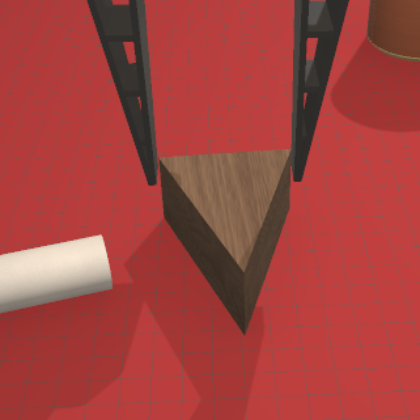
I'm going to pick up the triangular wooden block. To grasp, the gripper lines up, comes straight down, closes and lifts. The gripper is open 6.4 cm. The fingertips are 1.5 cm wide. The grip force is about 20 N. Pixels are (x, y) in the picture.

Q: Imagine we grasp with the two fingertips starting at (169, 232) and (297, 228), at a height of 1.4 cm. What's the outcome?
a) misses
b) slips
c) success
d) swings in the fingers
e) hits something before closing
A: c
